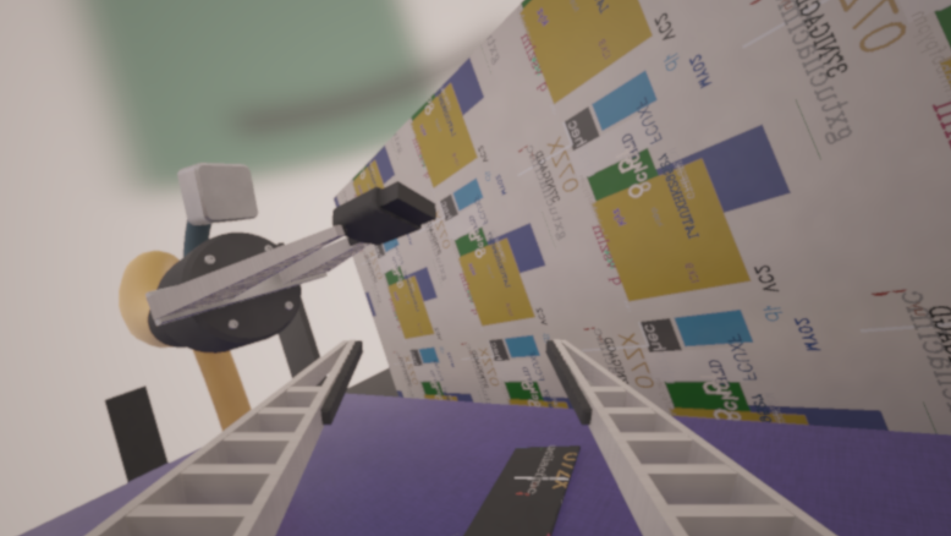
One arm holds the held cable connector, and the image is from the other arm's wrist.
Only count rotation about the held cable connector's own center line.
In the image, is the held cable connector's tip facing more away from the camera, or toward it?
Toward
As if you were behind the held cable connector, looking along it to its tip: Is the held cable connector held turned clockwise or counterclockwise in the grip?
Counterclockwise
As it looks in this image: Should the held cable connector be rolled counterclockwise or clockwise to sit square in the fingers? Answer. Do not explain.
Counterclockwise
